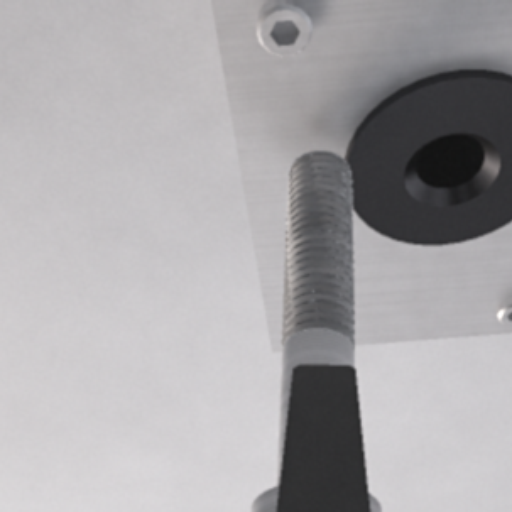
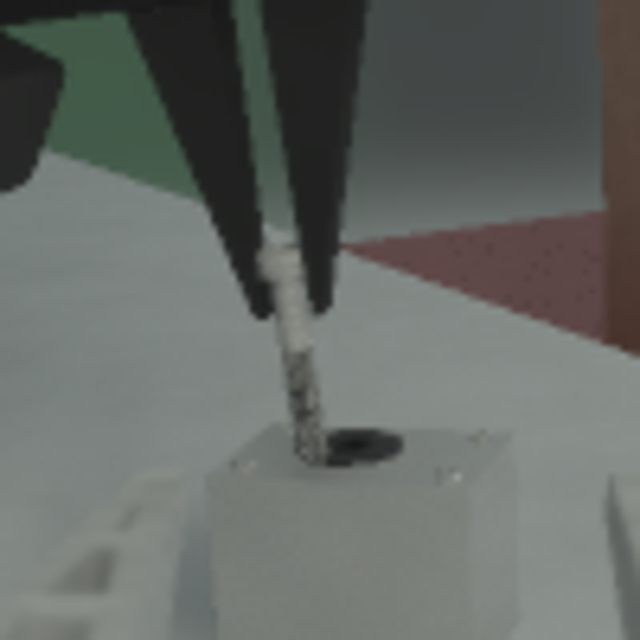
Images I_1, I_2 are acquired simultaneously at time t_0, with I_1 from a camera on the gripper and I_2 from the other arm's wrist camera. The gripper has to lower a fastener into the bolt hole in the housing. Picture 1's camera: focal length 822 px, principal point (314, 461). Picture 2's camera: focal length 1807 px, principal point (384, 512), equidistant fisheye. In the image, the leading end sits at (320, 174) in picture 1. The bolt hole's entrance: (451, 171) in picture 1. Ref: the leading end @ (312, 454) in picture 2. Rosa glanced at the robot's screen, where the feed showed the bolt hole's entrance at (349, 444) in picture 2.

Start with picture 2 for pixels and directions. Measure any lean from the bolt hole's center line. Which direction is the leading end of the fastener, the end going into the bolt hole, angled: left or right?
right
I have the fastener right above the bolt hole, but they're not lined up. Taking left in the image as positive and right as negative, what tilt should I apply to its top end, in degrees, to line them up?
-5.0°
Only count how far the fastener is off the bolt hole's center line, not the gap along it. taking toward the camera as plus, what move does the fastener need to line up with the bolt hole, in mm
-11 mm
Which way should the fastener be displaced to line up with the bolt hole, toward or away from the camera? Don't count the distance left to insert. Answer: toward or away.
away
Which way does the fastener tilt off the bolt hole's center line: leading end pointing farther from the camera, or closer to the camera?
farther
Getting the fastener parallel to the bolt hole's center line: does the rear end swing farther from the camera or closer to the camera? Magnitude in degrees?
2.3° farther
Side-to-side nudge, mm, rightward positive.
7 mm
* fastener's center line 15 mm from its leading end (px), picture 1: (318, 297)
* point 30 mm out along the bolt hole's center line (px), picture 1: (503, 445)
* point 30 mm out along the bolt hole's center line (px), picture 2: (340, 291)
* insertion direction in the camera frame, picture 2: [0.05, 0.94, 0.33]
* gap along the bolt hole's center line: 2 mm
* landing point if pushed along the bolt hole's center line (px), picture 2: (313, 463)
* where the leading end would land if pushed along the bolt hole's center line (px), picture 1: (318, 160)
